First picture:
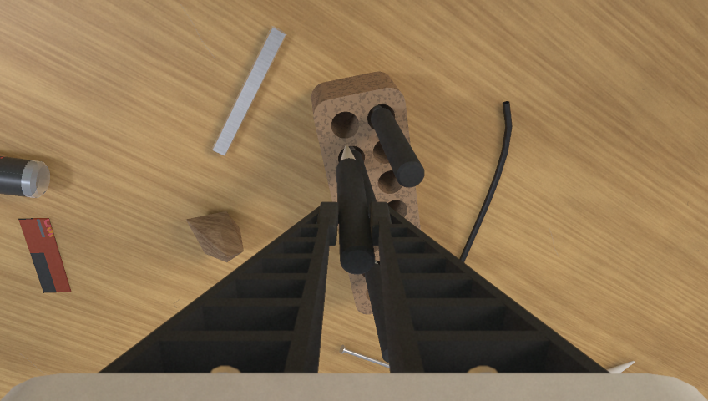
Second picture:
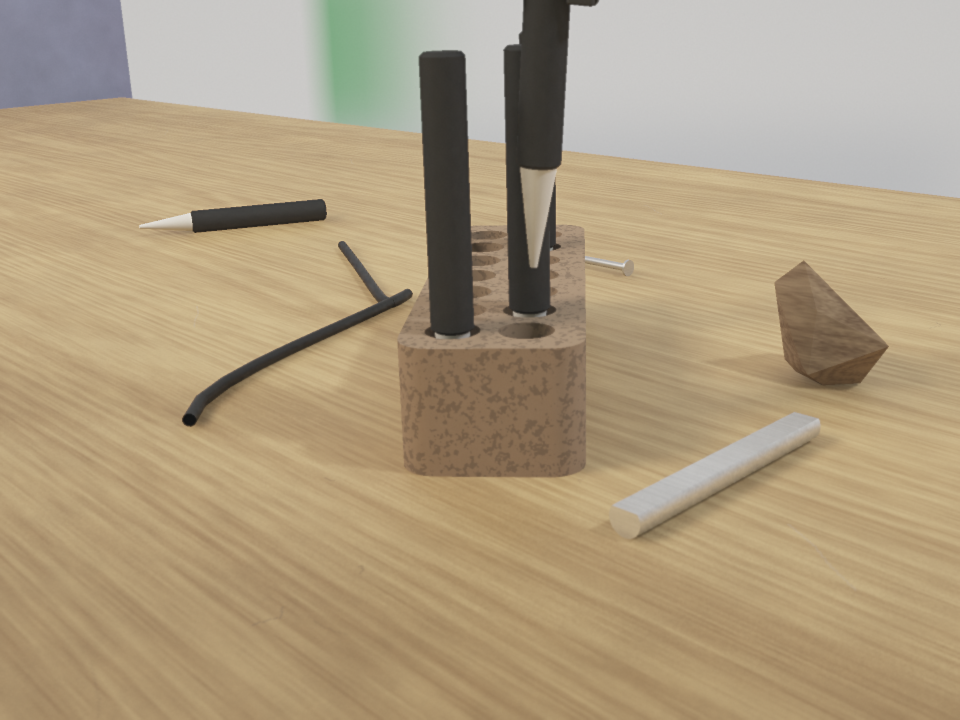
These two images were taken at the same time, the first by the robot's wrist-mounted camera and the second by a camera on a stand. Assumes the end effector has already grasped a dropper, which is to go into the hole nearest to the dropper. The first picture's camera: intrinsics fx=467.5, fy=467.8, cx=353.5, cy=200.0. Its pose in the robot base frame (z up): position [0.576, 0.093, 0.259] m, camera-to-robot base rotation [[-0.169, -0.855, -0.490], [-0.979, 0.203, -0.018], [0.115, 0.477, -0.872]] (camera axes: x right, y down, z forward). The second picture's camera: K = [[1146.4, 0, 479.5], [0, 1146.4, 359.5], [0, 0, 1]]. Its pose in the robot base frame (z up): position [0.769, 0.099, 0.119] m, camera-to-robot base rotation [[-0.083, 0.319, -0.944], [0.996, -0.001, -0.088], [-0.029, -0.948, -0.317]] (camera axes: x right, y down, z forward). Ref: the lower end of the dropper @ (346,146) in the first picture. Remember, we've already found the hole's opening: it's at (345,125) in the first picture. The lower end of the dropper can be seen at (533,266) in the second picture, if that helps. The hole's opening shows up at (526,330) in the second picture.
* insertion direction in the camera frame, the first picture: [-0.11, -0.48, 0.87]
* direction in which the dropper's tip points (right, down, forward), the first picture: [-0.05, -0.48, 0.87]
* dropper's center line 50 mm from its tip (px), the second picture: (543,62)
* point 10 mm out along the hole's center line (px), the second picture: (525,292)
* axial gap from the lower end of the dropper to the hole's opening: 15.2 mm
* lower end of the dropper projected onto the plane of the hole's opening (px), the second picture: (534,324)
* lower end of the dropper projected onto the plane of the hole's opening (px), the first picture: (343,135)
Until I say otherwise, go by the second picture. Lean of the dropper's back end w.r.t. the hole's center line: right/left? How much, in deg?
right, 4°
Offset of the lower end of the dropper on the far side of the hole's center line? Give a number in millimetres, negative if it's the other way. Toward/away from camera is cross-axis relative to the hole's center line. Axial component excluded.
5.3
